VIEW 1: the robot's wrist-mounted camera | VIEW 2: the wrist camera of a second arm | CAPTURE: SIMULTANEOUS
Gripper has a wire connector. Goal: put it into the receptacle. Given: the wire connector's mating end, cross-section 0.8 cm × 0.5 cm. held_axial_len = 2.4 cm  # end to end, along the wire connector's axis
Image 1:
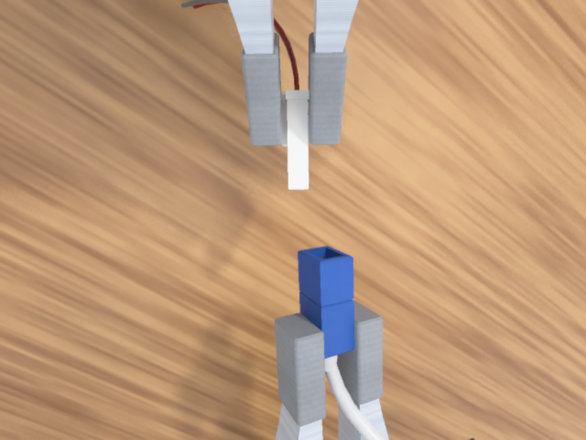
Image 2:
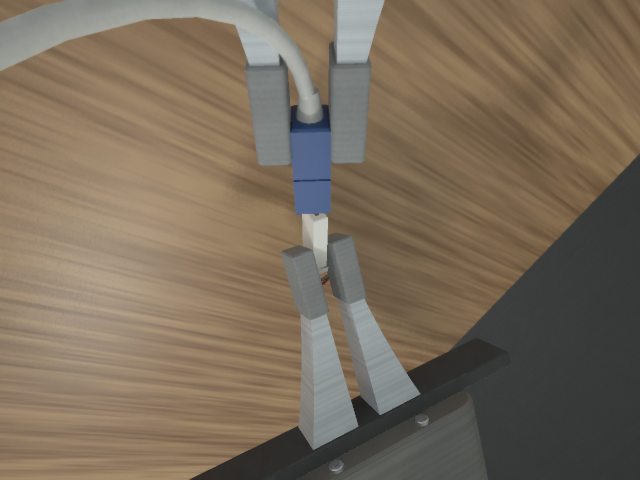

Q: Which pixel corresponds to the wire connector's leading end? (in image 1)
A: x=298, y=187
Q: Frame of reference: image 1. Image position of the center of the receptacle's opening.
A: x=324, y=252
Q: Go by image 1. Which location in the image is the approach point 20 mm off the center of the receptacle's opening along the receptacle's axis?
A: x=322, y=169
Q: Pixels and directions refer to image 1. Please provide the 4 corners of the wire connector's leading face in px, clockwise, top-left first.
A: x=289, y=186, x=307, y=186, x=308, y=189, x=288, y=189
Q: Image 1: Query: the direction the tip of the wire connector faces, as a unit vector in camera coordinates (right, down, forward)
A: [0.02, 0.98, 0.19]
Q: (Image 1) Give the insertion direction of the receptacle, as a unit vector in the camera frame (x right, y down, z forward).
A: [0.04, 0.98, 0.19]
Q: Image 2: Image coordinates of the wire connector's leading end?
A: x=314, y=211
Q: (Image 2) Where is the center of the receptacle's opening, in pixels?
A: x=312, y=200
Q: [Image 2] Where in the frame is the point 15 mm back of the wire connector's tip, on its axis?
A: x=314, y=246
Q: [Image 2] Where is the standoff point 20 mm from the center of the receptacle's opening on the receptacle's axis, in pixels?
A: x=314, y=252
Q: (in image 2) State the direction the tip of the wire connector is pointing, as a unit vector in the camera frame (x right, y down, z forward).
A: [0.01, -0.72, -0.70]
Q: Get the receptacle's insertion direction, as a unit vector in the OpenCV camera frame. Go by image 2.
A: [-0.01, -0.71, -0.70]
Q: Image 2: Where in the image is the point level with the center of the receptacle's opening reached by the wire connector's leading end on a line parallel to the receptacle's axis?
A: x=313, y=172
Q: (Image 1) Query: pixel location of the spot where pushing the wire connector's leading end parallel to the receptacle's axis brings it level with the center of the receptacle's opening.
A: x=300, y=242
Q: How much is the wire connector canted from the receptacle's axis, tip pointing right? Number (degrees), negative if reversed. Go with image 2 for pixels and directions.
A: 1
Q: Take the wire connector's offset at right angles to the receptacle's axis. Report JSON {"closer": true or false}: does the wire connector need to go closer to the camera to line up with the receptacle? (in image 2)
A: {"closer": true}
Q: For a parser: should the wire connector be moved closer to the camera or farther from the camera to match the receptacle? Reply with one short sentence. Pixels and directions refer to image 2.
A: It should be moved closer to the camera.
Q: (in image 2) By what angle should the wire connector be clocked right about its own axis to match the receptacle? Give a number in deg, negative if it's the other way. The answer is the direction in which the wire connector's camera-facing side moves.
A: -25
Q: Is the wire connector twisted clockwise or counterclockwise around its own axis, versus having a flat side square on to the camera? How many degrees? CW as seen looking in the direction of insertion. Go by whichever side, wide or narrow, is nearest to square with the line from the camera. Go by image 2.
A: Clockwise, 26 degrees
